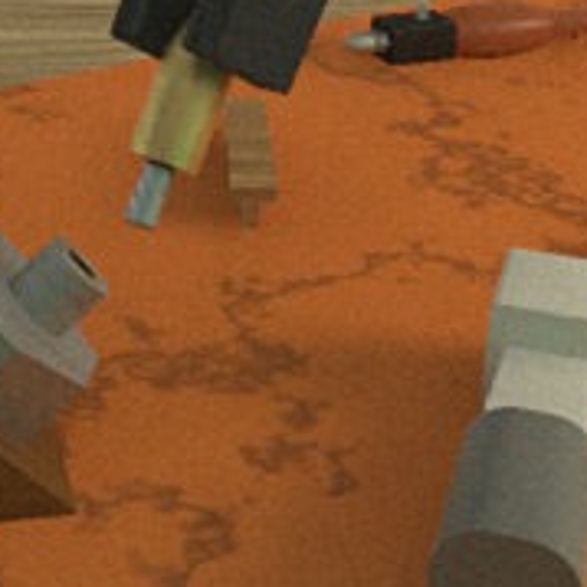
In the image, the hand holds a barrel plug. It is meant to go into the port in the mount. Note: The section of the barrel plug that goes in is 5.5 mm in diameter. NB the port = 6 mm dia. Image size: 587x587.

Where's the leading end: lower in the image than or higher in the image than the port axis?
Lower
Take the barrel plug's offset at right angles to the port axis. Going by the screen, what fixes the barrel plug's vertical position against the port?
Bring it higher
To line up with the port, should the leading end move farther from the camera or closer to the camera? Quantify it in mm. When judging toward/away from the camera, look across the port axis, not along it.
Can't tell exactly from this view: somewhere between 9.0 mm closer and 2.0 mm farther. I'd look again from closer, or from another side.
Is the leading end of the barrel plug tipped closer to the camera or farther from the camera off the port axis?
Closer
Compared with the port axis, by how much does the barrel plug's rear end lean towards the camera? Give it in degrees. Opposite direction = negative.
-12
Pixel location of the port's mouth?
(82, 265)
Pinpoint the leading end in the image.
(138, 227)
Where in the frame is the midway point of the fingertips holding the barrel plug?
(197, 64)
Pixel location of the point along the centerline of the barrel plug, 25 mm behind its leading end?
(192, 84)
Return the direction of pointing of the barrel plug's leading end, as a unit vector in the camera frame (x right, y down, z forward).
[-0.35, 0.93, -0.13]
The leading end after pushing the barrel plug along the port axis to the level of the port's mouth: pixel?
(88, 273)
